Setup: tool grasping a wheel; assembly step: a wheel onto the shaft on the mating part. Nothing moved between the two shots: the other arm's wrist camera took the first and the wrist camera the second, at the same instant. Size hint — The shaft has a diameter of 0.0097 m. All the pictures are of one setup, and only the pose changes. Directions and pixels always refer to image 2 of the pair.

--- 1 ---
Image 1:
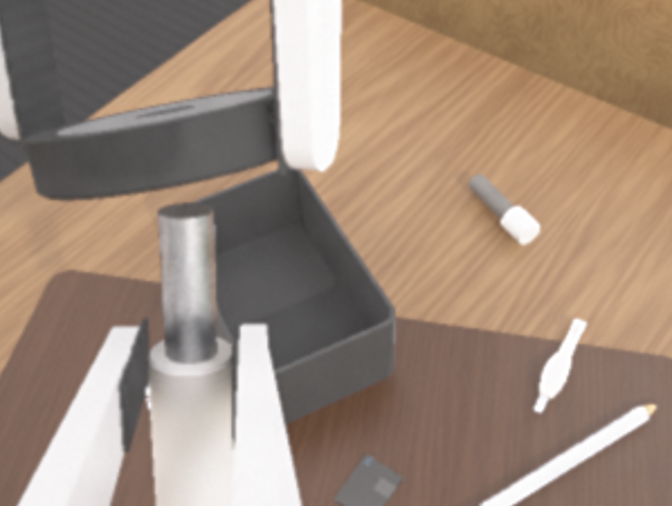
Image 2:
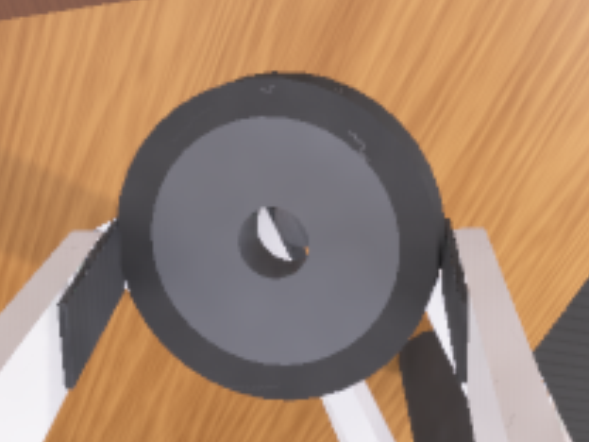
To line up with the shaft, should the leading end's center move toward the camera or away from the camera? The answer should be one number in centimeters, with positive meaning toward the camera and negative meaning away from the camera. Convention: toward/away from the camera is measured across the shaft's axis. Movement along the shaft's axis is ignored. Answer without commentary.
-0.03
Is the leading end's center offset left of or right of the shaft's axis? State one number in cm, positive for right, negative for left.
-0.19
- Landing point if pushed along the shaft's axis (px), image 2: (294, 213)
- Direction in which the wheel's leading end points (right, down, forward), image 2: [0.15, -0.16, 0.98]

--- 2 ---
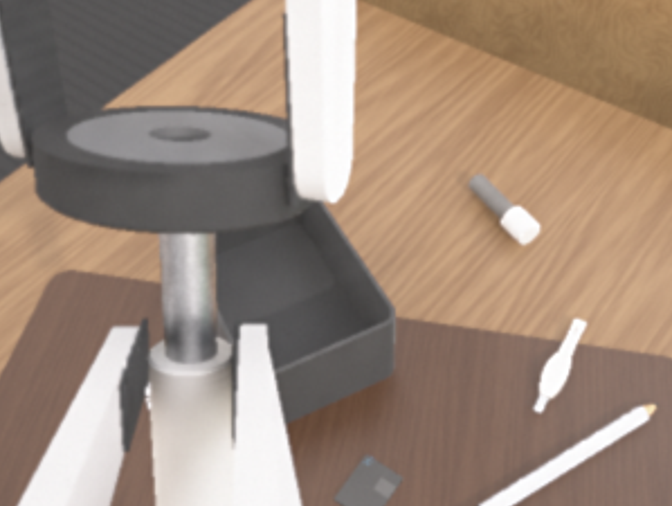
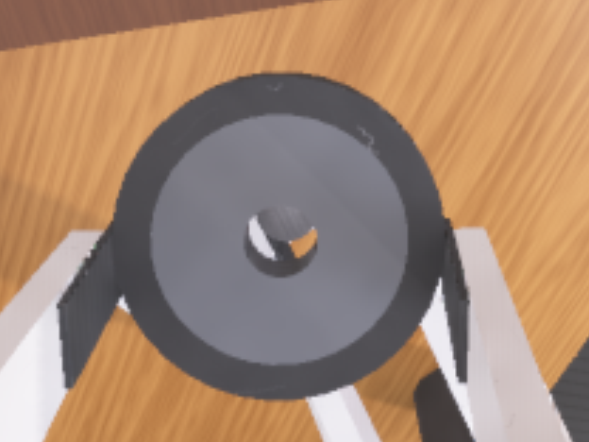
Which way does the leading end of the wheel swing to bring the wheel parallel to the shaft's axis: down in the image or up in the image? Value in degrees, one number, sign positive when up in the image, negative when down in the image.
0
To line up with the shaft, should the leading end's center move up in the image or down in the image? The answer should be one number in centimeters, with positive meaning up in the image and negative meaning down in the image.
0.15
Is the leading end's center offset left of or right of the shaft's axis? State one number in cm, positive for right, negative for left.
0.00
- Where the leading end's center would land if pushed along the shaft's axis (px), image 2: (286, 220)
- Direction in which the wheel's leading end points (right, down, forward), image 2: [-0.07, -0.13, 0.99]

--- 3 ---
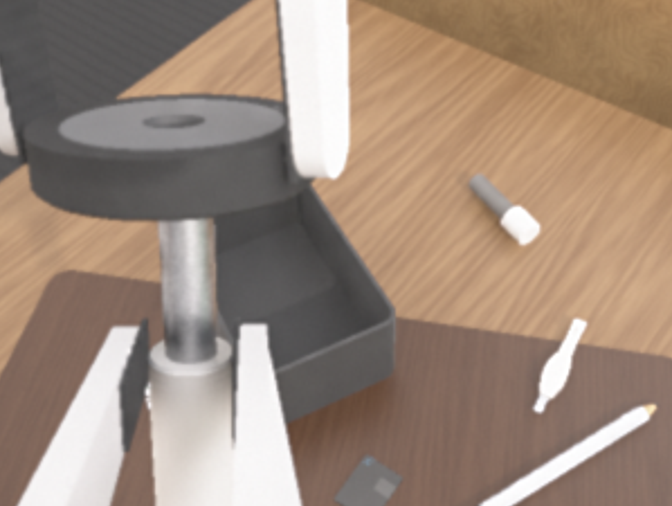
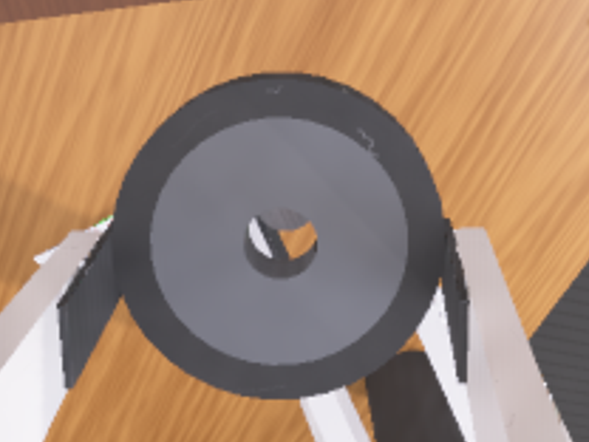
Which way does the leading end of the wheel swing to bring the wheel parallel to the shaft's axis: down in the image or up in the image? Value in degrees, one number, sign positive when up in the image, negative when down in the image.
-2
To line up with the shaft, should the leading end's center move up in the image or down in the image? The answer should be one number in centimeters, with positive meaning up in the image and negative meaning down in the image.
0.24
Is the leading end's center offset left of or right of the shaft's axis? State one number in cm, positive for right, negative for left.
-0.01
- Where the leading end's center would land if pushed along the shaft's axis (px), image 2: (285, 216)
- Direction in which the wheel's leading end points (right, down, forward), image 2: [-0.07, -0.17, 0.98]
